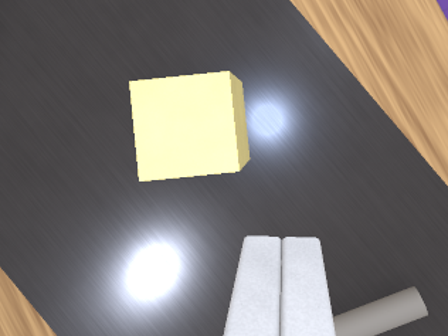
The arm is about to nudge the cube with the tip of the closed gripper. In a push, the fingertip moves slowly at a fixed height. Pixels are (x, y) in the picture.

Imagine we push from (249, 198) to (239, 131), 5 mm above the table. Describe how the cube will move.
It slides, and turns counterclockwise by about 25° (seen from above).

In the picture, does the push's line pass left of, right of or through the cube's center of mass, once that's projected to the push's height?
Right of it

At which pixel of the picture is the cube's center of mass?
(197, 125)
